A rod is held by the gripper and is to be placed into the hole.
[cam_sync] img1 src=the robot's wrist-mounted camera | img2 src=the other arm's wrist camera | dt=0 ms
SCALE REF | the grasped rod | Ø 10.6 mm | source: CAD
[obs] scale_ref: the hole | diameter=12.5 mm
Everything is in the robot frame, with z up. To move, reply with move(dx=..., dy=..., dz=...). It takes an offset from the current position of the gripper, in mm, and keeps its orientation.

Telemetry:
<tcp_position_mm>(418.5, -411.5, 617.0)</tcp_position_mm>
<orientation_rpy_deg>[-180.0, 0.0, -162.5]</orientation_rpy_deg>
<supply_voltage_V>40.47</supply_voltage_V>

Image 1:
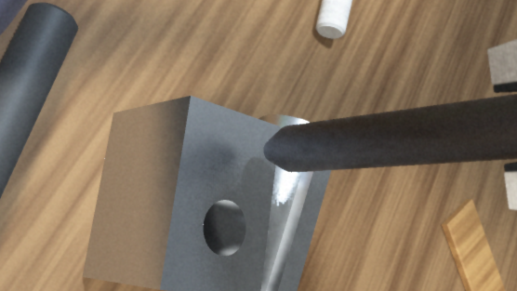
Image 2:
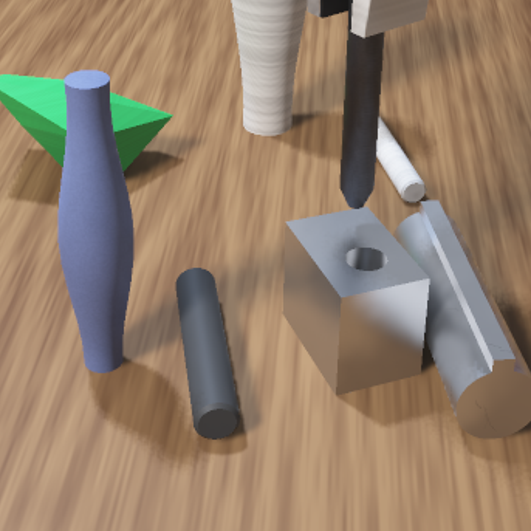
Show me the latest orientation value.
[-180.0, 0.0, -162.5]
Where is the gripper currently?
(418.5, -411.5, 617.0)
